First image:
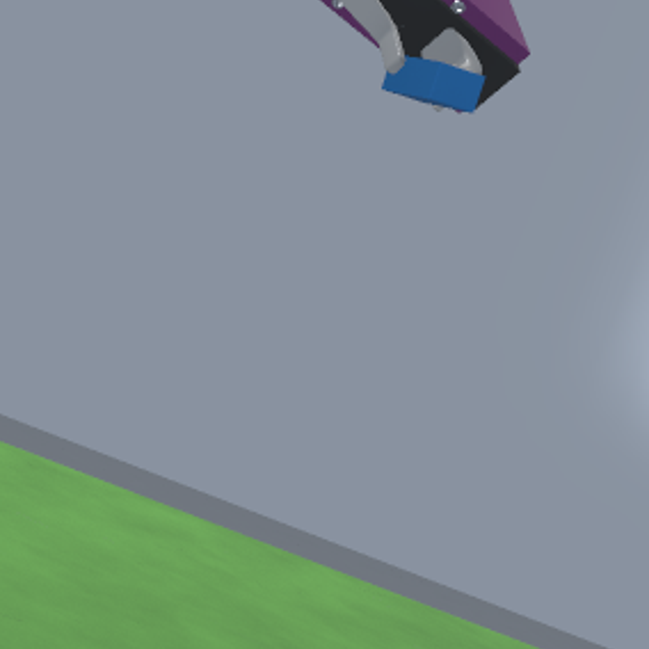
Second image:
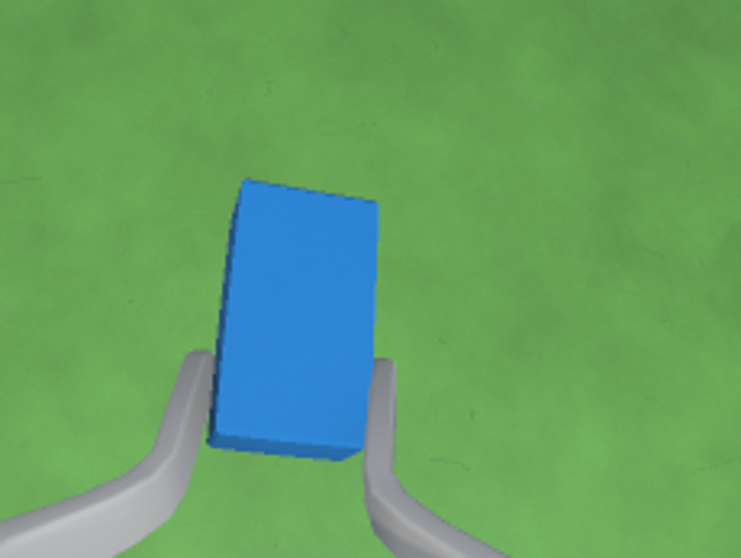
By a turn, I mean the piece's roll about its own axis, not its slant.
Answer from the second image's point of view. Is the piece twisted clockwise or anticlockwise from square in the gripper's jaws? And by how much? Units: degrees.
Clockwise, 19°

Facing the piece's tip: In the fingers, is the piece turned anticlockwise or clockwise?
Anticlockwise

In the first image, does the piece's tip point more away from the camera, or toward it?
Toward

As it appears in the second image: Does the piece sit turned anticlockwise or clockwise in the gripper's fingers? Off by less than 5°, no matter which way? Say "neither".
Clockwise

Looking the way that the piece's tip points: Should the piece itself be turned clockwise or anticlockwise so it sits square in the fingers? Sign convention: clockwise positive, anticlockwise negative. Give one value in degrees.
-19
